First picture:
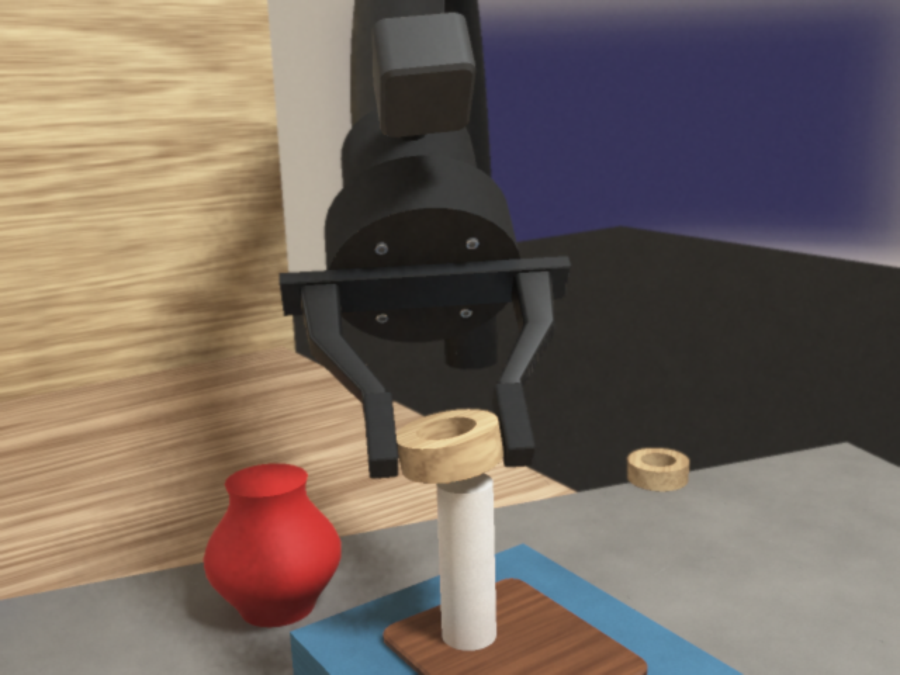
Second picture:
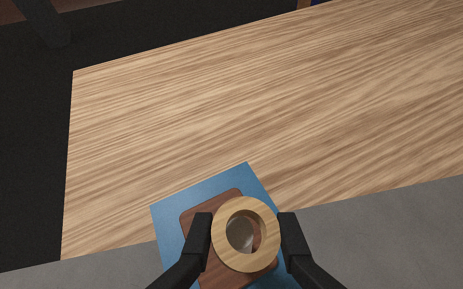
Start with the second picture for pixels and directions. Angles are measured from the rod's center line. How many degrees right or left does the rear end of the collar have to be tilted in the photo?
8° left.
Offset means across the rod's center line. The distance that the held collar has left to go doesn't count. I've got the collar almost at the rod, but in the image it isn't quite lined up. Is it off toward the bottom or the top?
bottom
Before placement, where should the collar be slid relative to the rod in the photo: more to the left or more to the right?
It should be slid more to the left.
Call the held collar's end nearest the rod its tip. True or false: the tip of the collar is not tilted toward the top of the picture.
False
